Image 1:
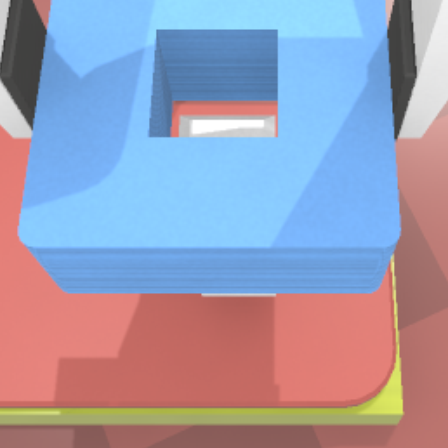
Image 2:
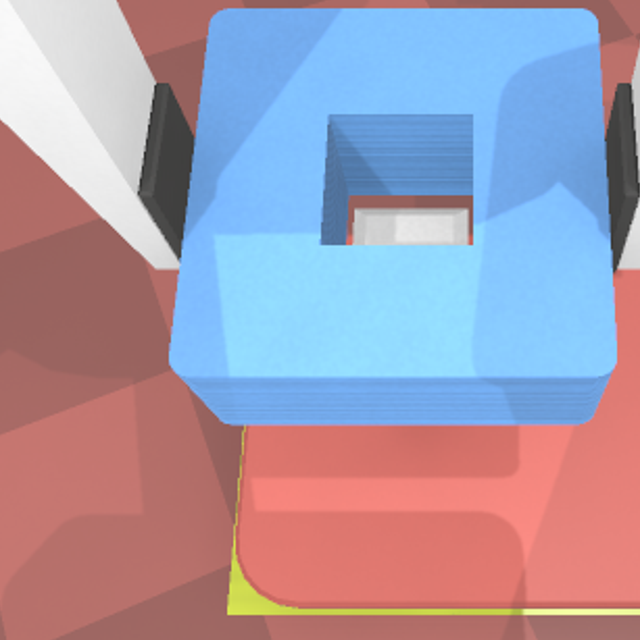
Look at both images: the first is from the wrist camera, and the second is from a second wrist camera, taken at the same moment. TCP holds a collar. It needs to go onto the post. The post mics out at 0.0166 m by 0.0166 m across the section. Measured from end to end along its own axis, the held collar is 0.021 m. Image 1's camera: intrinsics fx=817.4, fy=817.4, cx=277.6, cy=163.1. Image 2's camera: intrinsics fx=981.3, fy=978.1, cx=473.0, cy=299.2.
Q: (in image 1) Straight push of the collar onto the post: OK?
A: Yes. It's lined up and straight, so slide it straight on.
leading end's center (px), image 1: (223, 147)
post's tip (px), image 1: (225, 152)
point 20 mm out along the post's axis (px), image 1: (217, 92)
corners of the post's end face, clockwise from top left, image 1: (189, 119), (263, 119), (262, 187), (186, 187)
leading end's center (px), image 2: (409, 251)
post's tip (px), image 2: (408, 255)
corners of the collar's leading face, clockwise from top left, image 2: (246, 100), (580, 99), (596, 425), (213, 425)
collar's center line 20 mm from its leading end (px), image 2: (399, 182)
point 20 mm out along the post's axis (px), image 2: (399, 187)
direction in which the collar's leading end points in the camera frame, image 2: [0.00, 0.37, 0.93]
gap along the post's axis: 2 mm
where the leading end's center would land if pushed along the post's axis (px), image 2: (410, 256)
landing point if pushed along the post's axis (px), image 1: (224, 151)
